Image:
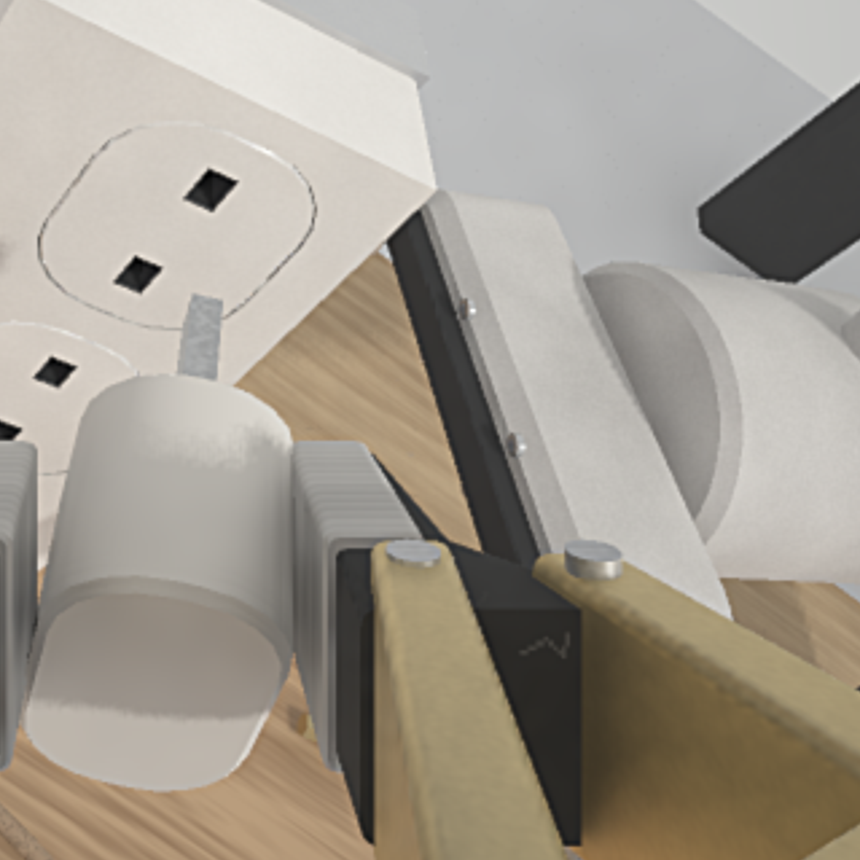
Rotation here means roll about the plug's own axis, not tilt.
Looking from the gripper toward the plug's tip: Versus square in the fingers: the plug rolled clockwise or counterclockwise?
clockwise
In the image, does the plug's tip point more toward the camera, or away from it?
away
